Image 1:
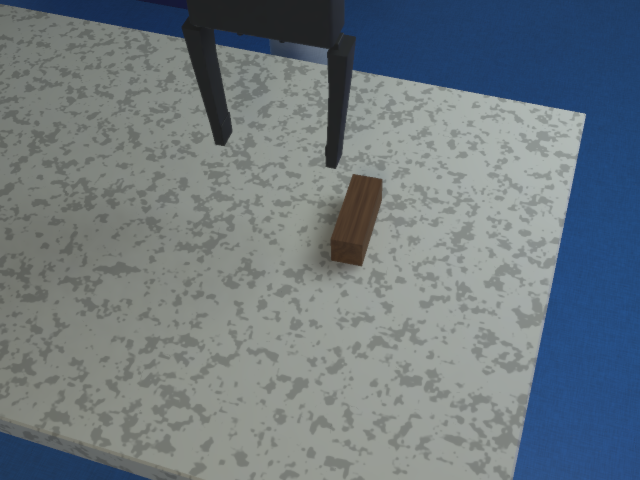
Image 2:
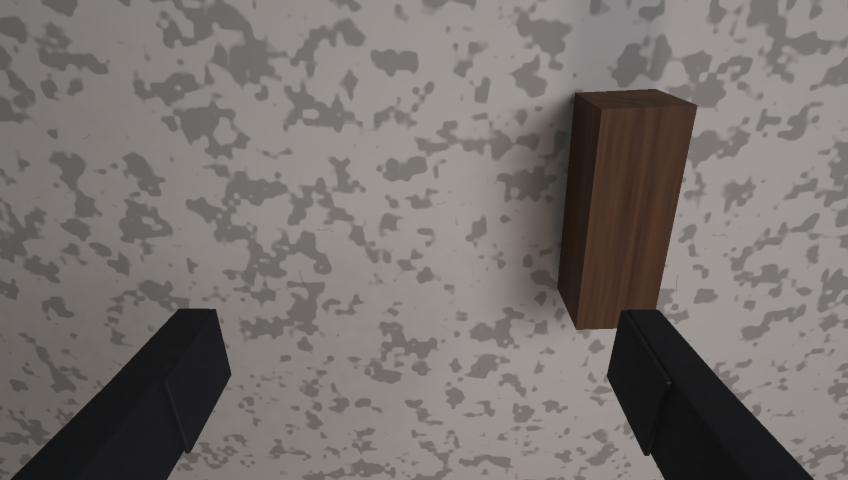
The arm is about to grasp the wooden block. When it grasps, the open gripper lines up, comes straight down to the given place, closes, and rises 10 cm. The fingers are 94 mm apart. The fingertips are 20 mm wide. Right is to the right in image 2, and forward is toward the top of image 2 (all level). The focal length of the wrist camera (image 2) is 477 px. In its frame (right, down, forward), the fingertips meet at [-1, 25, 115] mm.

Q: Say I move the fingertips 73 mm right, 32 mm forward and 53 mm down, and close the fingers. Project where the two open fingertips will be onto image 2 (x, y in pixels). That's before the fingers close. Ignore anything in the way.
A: [503, 151] and [808, 151]

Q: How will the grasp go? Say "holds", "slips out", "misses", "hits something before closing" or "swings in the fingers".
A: misses
